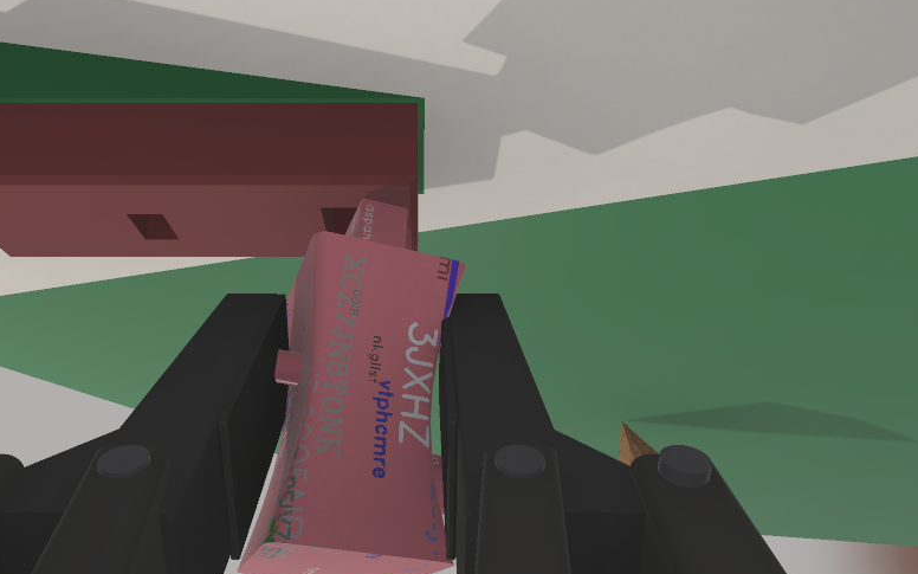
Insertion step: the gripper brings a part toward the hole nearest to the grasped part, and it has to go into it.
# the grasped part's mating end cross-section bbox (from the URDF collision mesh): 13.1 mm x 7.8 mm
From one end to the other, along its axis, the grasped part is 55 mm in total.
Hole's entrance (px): [352, 227]
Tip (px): [374, 222]
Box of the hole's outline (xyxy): [322, 208, 379, 244]
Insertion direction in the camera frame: [0.00, -0.91, 0.41]
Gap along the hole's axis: 1 mm
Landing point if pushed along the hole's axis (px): [374, 215]
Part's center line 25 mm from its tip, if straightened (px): [370, 366]
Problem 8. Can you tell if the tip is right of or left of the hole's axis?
Right
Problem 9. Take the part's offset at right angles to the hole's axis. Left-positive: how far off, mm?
-4 mm
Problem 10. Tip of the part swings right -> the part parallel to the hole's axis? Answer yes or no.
No
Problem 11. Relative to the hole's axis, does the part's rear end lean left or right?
Left
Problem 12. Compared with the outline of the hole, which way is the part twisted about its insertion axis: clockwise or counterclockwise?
It's twisted clockwise.
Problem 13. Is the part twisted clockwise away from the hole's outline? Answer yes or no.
Yes
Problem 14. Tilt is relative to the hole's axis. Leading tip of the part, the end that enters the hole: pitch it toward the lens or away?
Toward the lens
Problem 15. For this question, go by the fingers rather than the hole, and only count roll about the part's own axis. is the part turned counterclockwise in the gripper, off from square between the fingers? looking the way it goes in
no
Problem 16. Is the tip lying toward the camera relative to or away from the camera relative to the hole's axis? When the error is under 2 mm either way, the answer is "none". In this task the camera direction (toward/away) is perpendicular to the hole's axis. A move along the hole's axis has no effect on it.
Toward
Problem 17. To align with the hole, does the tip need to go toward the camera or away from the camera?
Away
